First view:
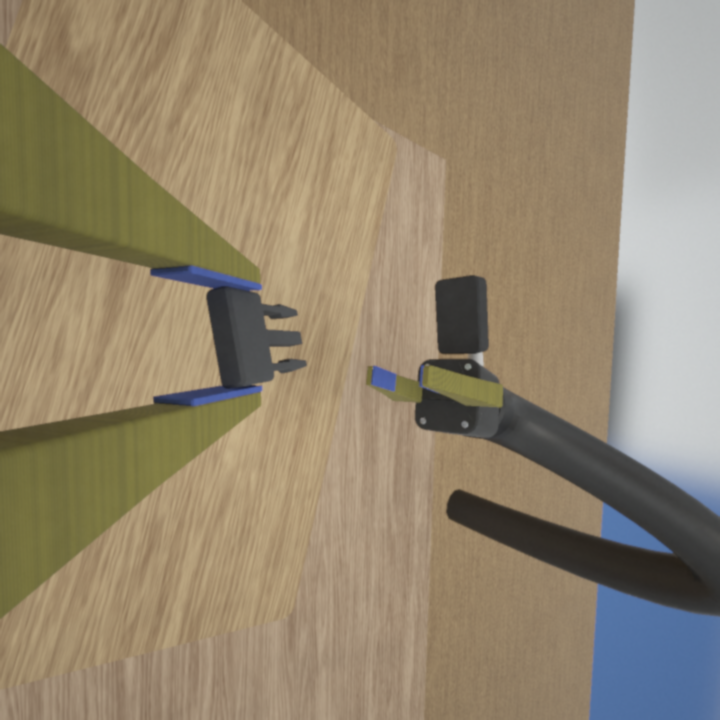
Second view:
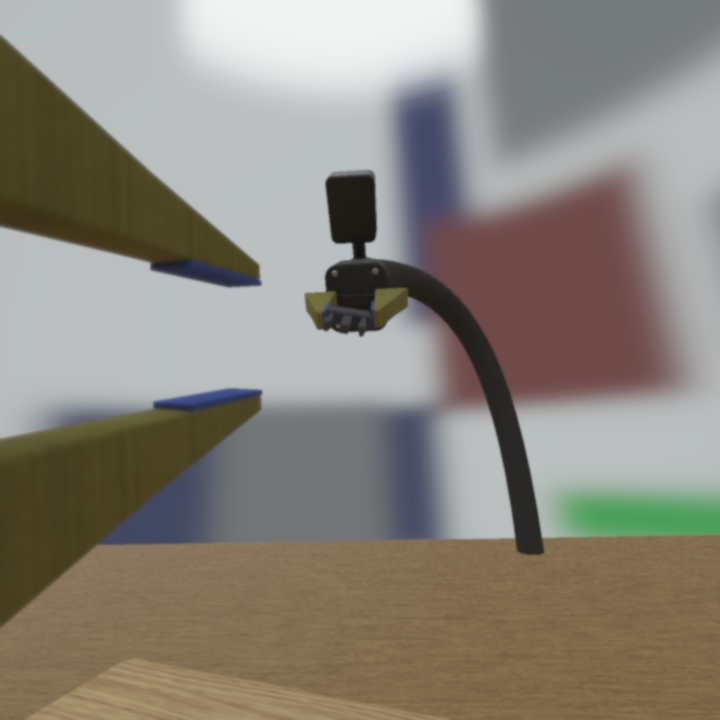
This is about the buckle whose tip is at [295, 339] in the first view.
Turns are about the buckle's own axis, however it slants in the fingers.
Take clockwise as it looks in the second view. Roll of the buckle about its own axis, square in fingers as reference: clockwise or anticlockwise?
clockwise
